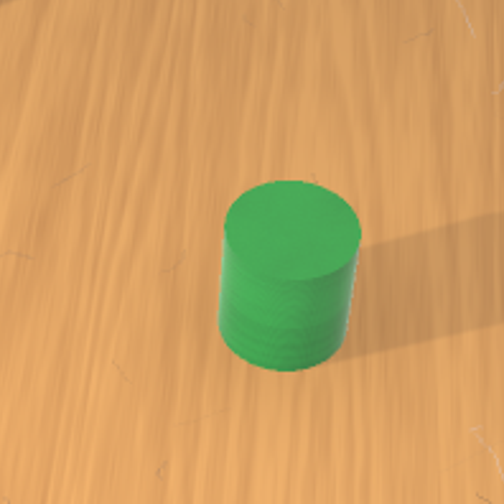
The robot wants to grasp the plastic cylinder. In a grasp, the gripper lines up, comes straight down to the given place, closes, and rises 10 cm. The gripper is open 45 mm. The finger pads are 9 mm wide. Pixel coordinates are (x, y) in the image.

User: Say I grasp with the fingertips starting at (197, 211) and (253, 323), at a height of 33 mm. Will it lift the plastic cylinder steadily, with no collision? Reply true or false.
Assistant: false
